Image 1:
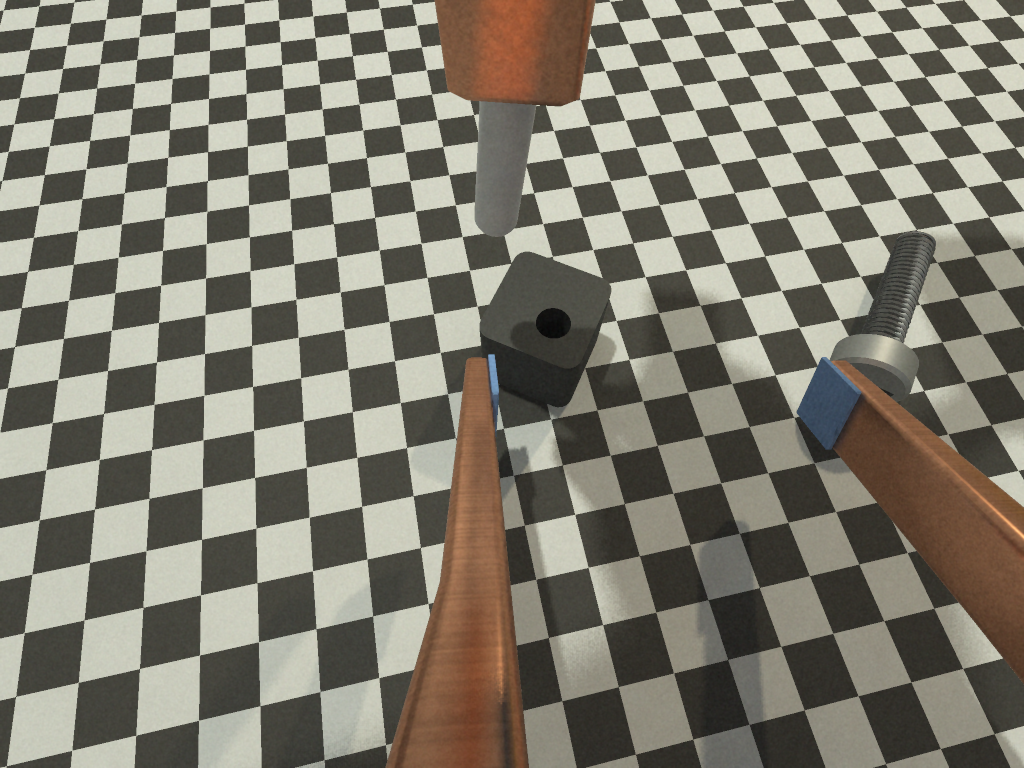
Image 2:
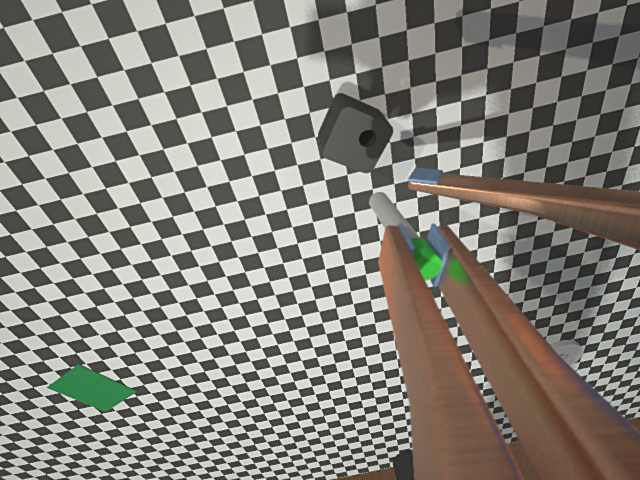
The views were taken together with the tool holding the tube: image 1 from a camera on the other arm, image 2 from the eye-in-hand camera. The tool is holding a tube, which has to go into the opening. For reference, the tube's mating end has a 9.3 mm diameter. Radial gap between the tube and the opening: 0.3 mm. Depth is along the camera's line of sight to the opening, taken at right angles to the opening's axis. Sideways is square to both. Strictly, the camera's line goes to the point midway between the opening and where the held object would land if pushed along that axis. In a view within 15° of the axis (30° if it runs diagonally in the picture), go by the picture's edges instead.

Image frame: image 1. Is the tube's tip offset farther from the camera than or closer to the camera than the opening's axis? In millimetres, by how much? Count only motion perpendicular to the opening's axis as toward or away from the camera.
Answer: 1.2 mm farther
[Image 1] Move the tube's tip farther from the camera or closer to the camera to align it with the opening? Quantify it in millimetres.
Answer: 1.2 mm closer
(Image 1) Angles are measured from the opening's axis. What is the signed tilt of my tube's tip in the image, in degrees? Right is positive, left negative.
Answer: -5°
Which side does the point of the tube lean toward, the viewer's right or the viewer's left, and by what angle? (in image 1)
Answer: The viewer's left, 5°
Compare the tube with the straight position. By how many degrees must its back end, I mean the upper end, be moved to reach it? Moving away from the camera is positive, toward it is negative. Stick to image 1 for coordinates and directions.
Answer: +3°
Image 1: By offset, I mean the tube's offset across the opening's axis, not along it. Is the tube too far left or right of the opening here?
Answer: left
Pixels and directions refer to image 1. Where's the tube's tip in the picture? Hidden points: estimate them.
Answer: (495, 220)
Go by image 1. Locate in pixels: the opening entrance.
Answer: (553, 323)
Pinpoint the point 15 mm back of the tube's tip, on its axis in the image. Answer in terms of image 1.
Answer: (500, 171)
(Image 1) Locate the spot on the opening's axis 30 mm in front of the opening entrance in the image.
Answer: (562, 257)
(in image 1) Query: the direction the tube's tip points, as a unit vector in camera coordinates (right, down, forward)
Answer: [-0.10, 0.35, 0.93]
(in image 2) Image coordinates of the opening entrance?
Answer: (367, 138)
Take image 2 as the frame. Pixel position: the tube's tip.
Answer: (378, 200)
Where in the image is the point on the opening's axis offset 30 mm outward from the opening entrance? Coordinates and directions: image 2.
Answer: (380, 161)
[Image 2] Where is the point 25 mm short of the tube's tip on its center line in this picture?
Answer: (395, 224)
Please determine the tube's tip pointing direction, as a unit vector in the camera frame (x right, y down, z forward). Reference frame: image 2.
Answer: [-0.16, -0.50, 0.85]
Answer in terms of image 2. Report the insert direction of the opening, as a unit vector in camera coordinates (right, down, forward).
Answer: [-0.10, -0.58, 0.81]
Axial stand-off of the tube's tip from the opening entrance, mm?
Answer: 40.0 mm
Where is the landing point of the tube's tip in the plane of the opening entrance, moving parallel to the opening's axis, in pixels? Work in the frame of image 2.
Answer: (362, 165)
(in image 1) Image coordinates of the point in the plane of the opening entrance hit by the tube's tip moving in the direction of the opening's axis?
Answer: (498, 316)
